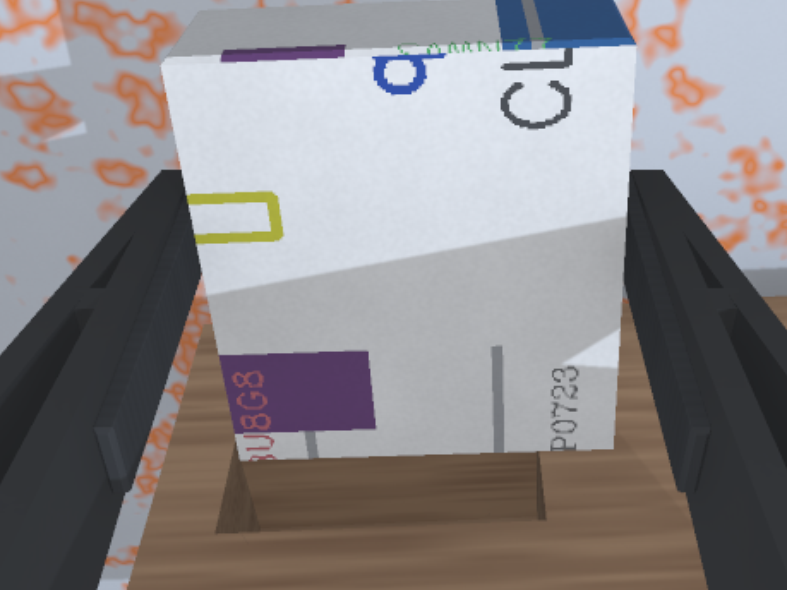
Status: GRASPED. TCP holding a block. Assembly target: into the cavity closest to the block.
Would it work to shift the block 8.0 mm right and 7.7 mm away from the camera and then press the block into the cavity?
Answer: No. That move goes the wrong way. Tilt the block's back end 6 degrees towards the camera, pivoting on its leading end. Move the block 8.0 mm left and 7.7 mm away from the camera. Then push it straight in.

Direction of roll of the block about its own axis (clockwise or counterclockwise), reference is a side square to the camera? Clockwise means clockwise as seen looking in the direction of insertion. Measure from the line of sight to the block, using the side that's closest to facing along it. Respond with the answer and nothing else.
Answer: Clockwise
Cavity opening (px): (382, 478)
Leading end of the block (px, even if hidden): (426, 414)
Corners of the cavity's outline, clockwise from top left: (235, 440), (536, 427), (546, 520), (214, 533)
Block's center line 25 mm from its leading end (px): (416, 270)
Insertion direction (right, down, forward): [0.07, 0.82, 0.57]
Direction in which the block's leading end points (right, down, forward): [0.05, 0.88, 0.48]

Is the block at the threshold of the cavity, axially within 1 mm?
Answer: No
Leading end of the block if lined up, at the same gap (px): (367, 383)
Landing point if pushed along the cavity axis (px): (437, 510)
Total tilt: 6 degrees
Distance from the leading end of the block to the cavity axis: 11.1 mm
